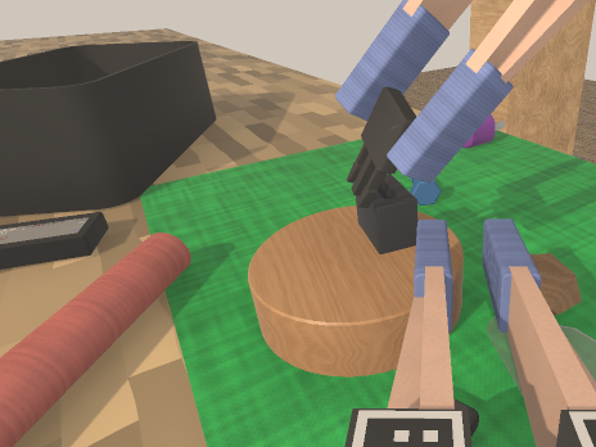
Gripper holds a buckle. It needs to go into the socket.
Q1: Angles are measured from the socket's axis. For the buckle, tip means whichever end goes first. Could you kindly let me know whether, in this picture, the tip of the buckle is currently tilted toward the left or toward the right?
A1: The tip is tilted toward the left.
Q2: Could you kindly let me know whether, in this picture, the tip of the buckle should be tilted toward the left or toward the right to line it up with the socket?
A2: The tip should be tilted toward the right.
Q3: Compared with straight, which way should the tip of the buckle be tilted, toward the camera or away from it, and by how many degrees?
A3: Toward the camera, 13°
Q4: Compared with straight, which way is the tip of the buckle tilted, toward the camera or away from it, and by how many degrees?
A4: Away from the camera, 13°
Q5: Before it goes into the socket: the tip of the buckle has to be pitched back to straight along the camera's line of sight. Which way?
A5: Toward the lens
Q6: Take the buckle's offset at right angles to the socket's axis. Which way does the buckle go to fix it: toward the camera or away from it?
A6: Away from the camera, 12.2 mm.
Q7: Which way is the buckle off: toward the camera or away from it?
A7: Toward the camera, 12.2 mm.
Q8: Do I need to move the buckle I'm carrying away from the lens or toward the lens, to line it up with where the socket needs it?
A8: I need to move it away from the lens.
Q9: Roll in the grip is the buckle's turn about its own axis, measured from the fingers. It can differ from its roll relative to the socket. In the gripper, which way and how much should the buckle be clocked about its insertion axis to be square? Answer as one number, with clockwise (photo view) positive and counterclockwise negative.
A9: -17°
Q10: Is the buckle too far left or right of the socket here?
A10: left
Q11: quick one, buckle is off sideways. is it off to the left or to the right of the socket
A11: to the left
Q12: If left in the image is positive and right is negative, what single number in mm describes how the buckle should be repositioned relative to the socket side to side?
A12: -10.3 mm
